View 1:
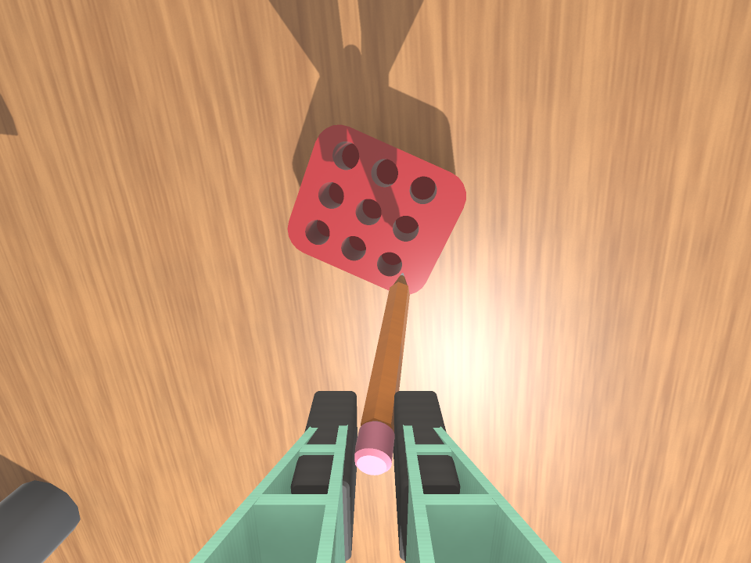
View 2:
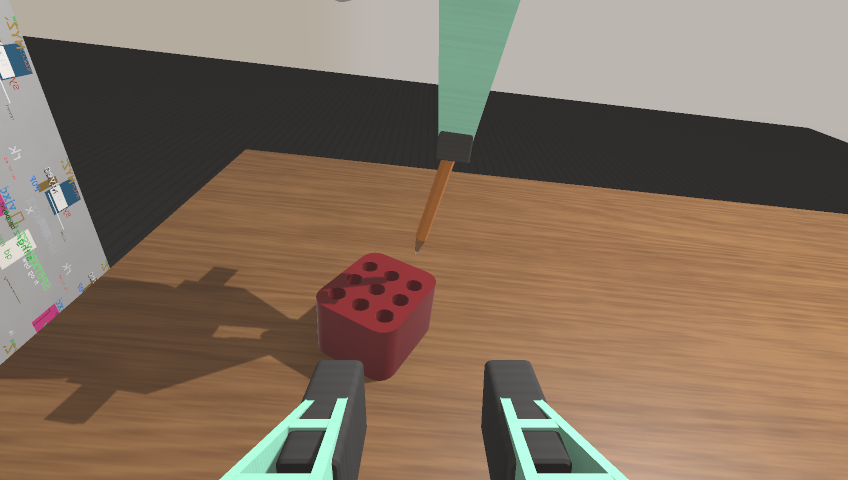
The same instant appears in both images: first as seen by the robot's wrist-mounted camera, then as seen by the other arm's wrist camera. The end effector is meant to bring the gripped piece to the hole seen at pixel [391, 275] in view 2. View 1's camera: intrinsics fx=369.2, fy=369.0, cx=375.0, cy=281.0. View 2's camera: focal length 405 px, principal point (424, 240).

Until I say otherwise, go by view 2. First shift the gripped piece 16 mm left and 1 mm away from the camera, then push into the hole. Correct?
No. Swing the gripped piece's back end 10° left and 2° away from the camera, pivoting on its leading end. Then make that move, and slide it straight in.
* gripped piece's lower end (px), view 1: (402, 273)
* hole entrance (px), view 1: (405, 228)
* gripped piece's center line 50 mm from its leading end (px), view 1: (390, 346)
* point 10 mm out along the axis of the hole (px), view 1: (404, 232)
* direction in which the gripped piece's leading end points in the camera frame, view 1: [0.14, -0.47, 0.87]
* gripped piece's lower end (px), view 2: (415, 254)
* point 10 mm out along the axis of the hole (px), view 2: (392, 264)
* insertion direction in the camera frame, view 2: [-0.11, 0.84, 0.53]
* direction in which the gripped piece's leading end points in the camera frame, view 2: [-0.28, 0.79, 0.54]
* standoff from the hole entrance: 21 mm
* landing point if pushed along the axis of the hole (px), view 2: (412, 278)
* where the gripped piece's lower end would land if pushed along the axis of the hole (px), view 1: (404, 261)
